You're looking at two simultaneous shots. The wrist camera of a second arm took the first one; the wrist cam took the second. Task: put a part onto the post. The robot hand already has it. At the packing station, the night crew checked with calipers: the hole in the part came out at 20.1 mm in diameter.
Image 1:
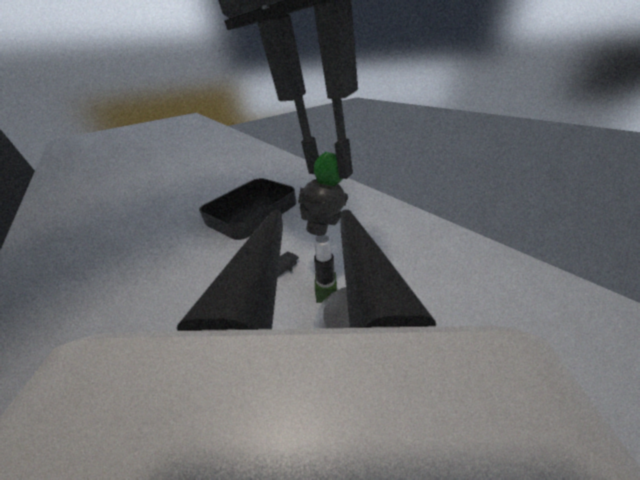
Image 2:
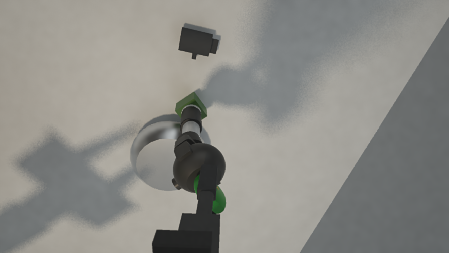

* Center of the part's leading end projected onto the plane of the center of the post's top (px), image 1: x=317, y=238
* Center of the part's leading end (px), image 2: x=188, y=140
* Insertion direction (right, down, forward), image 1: [0.06, 0.78, 0.63]
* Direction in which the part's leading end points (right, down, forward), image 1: [-0.21, 0.84, 0.51]
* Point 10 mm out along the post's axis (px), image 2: x=190, y=145
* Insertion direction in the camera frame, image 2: [-0.10, -0.43, 0.90]
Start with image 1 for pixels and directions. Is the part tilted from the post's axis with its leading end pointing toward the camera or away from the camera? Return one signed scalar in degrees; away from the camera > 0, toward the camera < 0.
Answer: -7
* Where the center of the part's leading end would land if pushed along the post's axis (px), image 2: x=188, y=135
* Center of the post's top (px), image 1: x=322, y=238
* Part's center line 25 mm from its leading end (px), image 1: x=321, y=209
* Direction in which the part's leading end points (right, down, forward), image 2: [-0.35, -0.54, 0.77]
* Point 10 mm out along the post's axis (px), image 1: x=321, y=231
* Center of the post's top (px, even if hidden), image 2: x=191, y=140
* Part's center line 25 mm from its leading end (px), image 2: x=195, y=157
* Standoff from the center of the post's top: 11 mm
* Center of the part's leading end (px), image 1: x=316, y=230
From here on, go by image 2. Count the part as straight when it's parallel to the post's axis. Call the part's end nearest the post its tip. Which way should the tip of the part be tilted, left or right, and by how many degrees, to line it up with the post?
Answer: Right, 15 degrees
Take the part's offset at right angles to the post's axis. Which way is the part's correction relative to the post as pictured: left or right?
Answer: Right
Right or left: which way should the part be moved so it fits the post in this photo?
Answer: right
